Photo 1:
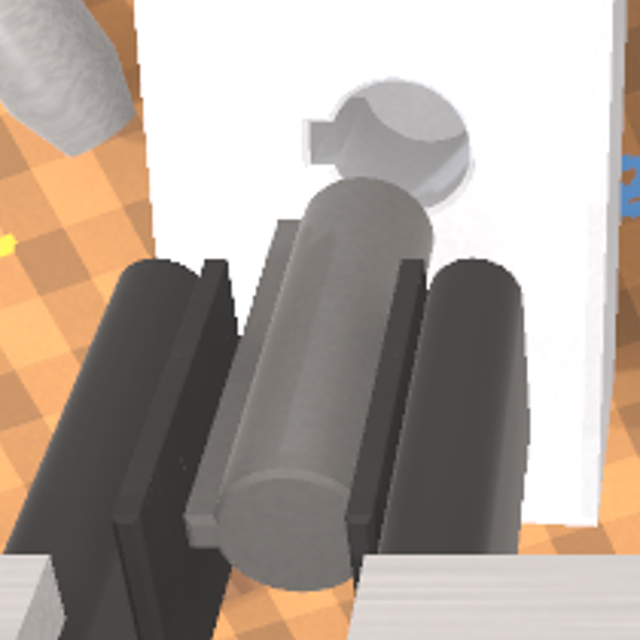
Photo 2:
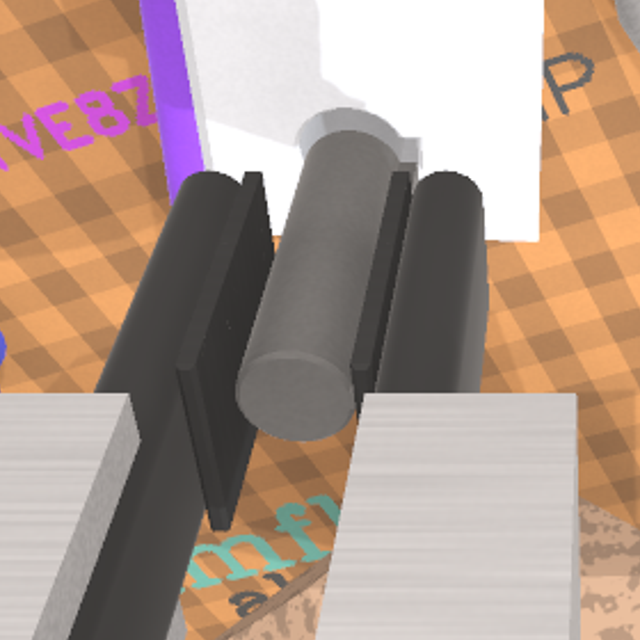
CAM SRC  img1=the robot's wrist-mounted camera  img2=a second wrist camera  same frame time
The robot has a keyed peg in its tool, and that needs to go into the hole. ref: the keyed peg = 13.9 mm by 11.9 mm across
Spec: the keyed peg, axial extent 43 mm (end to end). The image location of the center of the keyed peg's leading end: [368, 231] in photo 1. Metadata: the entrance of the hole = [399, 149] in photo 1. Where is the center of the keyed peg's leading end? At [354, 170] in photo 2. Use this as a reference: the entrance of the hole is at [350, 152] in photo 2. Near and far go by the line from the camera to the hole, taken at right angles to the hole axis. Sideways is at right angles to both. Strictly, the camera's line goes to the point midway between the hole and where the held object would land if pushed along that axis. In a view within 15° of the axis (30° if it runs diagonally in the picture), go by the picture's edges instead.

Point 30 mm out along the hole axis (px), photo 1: [345, 291]
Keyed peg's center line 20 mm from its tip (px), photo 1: [336, 359]
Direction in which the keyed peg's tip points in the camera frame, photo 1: [0.00, -0.59, 0.81]
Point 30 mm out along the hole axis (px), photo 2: [322, 319]
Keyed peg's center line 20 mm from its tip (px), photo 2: [329, 266]
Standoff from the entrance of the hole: 9 mm
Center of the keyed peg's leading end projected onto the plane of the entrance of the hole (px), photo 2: [361, 125]
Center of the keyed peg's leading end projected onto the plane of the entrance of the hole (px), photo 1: [383, 192]
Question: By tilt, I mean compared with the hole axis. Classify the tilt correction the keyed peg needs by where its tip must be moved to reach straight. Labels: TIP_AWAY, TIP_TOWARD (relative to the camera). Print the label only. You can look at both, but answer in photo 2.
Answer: TIP_TOWARD
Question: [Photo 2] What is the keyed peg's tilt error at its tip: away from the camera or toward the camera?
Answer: The tip is off by 7° away from the camera.
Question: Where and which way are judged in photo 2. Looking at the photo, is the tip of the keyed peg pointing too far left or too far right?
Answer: It's pointing too far right.
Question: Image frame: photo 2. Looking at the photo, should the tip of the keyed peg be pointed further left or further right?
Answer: It should be pointed further left.
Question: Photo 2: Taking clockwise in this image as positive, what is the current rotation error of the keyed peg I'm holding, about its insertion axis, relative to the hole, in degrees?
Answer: -3°
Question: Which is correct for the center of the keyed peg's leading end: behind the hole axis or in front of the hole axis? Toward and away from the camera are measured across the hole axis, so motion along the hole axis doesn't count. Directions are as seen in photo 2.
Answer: In front
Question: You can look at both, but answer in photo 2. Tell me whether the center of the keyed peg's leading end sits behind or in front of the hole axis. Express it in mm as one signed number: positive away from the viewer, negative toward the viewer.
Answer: -5
